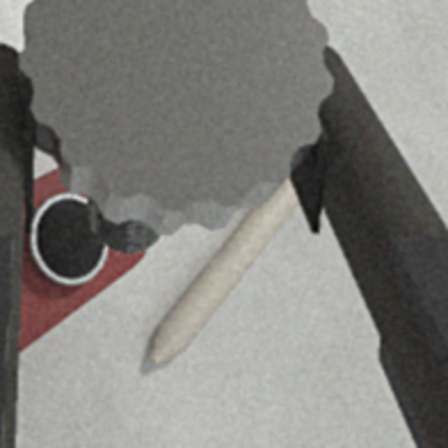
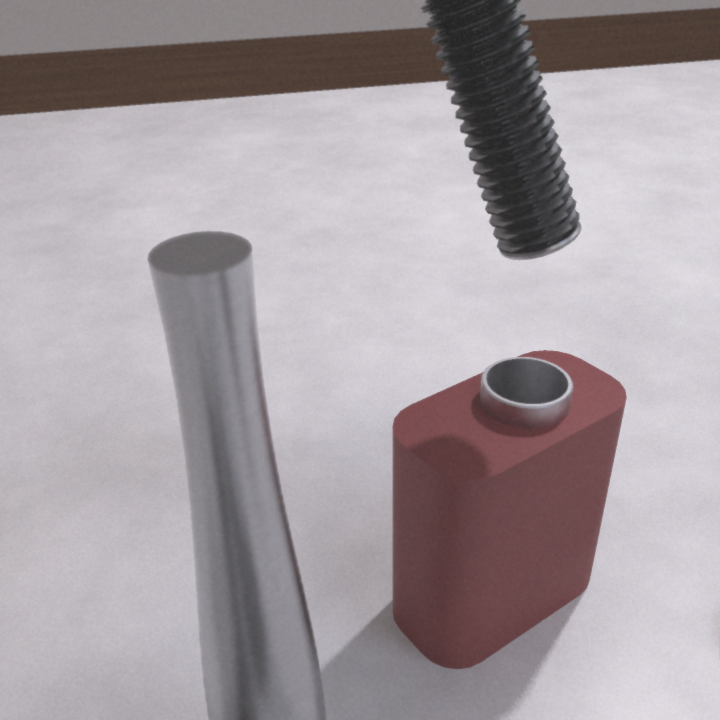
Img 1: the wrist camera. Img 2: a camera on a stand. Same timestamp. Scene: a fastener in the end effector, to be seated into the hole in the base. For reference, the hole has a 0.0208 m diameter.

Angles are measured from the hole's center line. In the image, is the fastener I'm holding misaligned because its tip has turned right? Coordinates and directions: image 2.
Yes
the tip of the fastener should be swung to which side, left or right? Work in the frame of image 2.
left
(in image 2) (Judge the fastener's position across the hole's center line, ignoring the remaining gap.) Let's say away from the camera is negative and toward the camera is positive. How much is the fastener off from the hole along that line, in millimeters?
-2 mm
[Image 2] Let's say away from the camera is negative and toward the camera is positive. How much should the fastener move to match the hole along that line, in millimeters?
+2 mm
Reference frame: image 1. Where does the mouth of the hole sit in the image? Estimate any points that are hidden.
(70, 238)
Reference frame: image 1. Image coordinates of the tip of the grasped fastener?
(126, 211)
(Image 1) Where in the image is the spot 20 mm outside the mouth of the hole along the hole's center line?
(98, 229)
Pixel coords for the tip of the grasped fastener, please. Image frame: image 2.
(540, 240)
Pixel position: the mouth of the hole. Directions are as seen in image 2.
(526, 380)
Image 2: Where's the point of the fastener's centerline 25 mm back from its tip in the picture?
(510, 139)
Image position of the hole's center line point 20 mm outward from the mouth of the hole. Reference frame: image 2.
(534, 312)
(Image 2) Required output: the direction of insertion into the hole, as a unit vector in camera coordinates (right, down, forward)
[0.03, 0.83, 0.55]
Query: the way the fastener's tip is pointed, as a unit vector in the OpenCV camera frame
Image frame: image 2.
[0.37, 0.81, 0.45]
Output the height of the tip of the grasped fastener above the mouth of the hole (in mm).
38 mm
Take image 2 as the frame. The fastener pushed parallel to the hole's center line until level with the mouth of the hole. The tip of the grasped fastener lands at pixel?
(525, 376)
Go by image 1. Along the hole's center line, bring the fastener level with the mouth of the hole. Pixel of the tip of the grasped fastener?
(70, 230)
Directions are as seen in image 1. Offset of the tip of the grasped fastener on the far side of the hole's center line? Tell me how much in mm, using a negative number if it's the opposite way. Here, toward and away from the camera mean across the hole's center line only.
1
